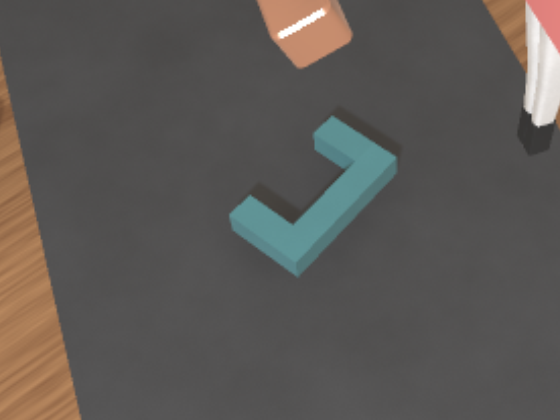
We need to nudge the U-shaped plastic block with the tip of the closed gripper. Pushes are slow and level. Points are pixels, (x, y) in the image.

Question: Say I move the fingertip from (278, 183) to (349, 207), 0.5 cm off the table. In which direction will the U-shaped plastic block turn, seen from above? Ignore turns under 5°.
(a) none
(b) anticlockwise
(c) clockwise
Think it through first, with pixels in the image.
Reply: In the image, it goes mostly right.
The center of mass is at (323, 198).
The push's line passes through the center of mass.
Pushing right, through the center of mass, slides it with almost no turn.
Answer: a
